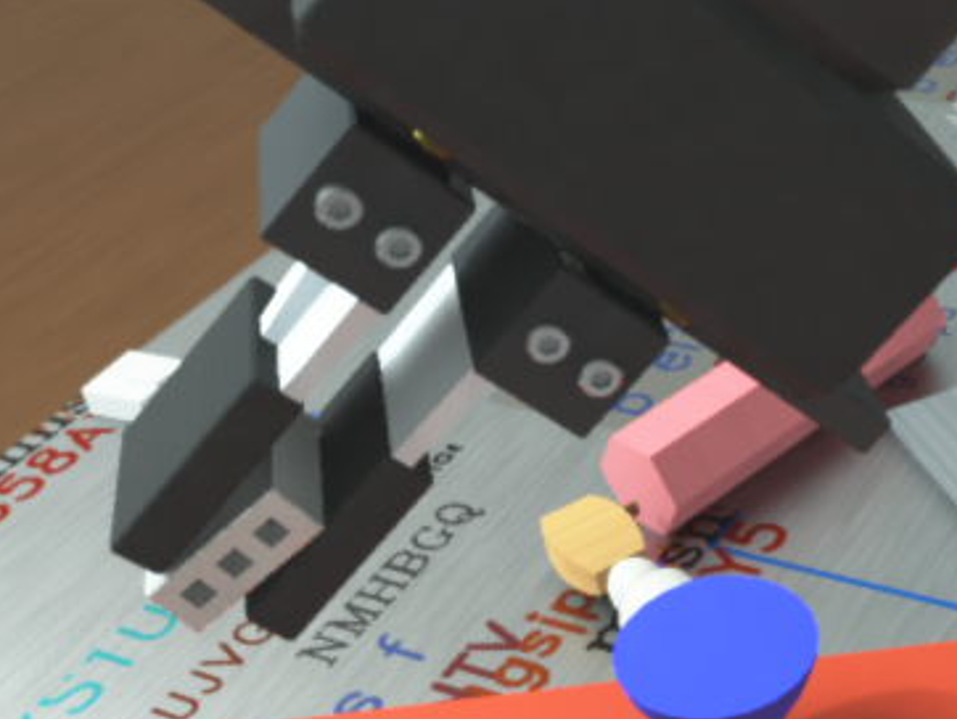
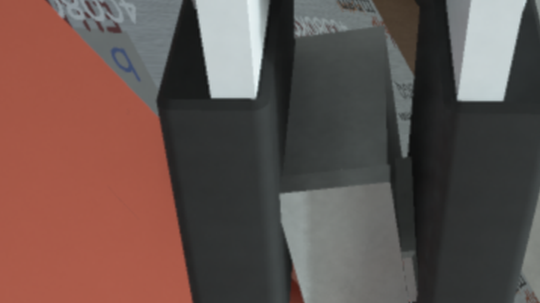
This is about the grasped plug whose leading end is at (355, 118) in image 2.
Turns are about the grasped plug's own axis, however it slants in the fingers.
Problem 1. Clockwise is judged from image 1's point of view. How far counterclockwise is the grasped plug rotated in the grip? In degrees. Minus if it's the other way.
-9
